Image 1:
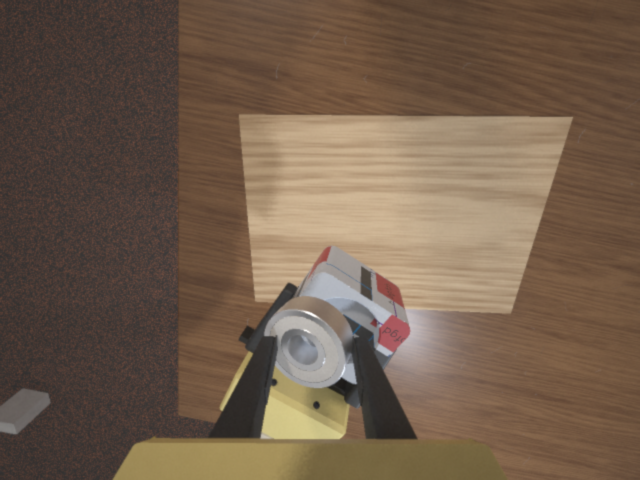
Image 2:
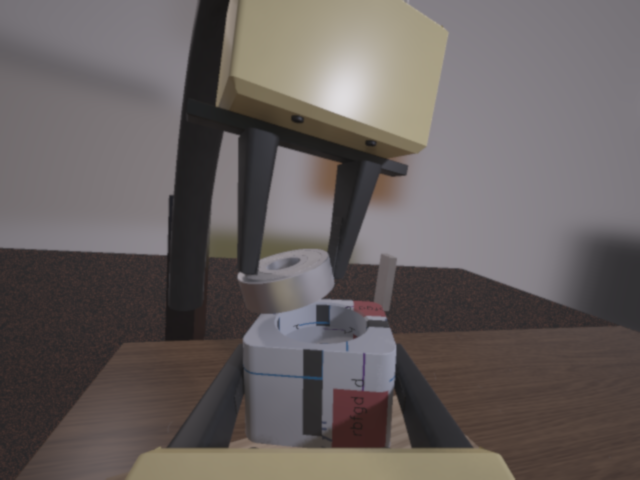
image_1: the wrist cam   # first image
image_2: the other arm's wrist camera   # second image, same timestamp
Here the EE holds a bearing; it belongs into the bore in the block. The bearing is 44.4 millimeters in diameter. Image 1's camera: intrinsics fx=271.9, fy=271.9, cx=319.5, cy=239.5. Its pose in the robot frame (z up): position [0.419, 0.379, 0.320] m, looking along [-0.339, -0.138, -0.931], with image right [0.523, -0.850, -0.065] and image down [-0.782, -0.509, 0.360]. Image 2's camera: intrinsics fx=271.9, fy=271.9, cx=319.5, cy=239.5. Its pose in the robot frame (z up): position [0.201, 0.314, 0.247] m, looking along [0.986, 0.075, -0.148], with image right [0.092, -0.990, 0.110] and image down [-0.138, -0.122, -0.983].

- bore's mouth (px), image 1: (340,332)
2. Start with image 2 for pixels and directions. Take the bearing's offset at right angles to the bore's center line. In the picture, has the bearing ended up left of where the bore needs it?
Yes
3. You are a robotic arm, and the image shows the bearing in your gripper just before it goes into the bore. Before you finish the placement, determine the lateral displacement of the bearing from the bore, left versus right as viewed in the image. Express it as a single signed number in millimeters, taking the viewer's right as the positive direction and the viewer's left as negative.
-16 mm
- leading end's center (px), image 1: (313,333)
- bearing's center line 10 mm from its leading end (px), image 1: (306,344)
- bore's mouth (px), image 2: (322,319)
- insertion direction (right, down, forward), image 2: [-0.02, 0.99, 0.14]
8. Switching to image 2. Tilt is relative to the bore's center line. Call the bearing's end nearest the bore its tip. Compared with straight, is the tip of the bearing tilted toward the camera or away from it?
The tip is tilted 4° away from the camera.
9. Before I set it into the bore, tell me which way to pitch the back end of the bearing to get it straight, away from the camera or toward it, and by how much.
Away from the camera by 4°
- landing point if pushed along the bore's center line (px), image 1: (317,318)
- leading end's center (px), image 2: (290,290)
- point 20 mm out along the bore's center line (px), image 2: (322,280)
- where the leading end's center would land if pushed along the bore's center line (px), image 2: (290,317)
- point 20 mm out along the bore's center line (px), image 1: (337,356)
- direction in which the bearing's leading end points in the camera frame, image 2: [0.20, 0.95, 0.22]
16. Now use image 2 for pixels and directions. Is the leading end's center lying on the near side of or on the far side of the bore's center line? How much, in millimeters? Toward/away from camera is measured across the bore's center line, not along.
2 mm to the far side
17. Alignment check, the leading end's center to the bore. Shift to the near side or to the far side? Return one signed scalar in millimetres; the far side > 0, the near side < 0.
-2
